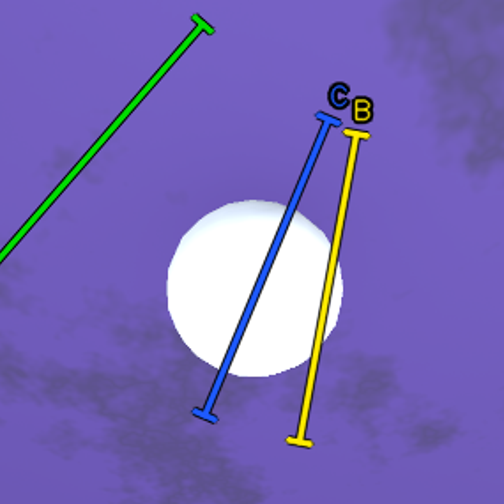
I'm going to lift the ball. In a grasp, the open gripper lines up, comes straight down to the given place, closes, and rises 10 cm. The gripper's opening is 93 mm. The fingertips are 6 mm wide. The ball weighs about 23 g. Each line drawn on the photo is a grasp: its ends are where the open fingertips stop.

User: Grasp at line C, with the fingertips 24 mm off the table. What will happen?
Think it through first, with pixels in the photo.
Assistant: Open fingertips: (204, 415) and (328, 119)
Way in: clear.
The fingers overlap it by 18 mm from their tips.
Width at the pads: 41 mm
Once gripped, the pads press on it about 10° from head-on.
Weight: about 23 g
Center of mass: (254, 287), 0 mm horizontally from the middle of where it's gripped
The pads can hold that.
Answer: It's held firmly, and lifts cleanly.
